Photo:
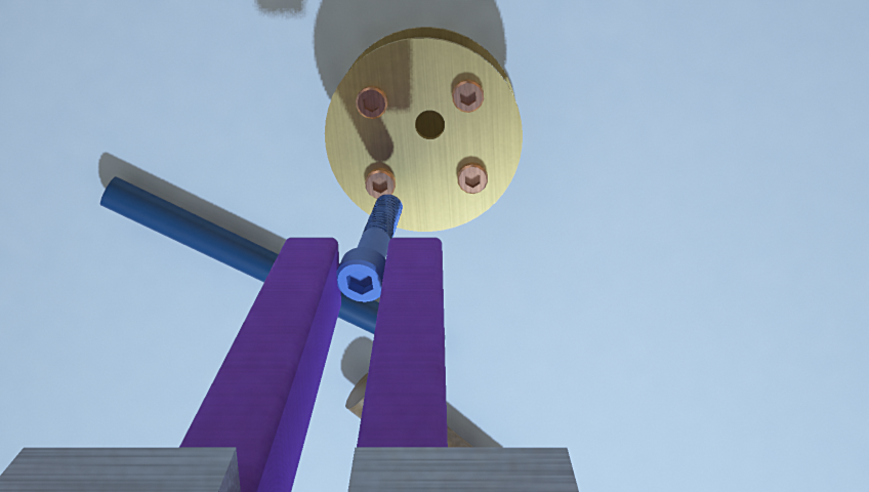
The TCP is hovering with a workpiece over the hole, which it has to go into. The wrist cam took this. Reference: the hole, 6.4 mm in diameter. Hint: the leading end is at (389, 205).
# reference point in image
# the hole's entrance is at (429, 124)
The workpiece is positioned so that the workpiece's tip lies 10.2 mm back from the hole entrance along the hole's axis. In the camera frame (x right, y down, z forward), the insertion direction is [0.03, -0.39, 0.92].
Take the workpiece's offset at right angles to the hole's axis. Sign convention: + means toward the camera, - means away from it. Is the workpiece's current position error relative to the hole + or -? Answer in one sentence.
The error is -.
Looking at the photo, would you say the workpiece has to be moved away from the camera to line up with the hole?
No
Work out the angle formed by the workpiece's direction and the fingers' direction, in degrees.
14.9°
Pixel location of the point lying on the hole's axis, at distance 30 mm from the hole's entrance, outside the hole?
(424, 167)
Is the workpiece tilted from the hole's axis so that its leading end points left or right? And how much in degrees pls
Right, 4.4°
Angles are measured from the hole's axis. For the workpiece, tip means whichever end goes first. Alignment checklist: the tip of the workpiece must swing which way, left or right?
left
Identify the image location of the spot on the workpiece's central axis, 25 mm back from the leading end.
(363, 273)
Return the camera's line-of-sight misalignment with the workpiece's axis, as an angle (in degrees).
32.3°
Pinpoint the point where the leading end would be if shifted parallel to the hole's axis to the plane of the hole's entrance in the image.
(392, 189)
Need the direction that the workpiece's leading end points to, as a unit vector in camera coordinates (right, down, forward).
[0.14, -0.54, 0.83]
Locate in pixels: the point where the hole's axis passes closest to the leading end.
(428, 137)
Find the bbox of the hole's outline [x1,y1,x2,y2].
[414, 110, 444, 139]
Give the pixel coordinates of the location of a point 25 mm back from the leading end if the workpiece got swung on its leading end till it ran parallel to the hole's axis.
(377, 253)
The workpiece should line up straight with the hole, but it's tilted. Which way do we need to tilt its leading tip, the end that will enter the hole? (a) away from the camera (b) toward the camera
a
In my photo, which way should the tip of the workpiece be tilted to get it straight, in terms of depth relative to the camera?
Away from the camera
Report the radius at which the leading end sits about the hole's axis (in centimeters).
1.7 cm
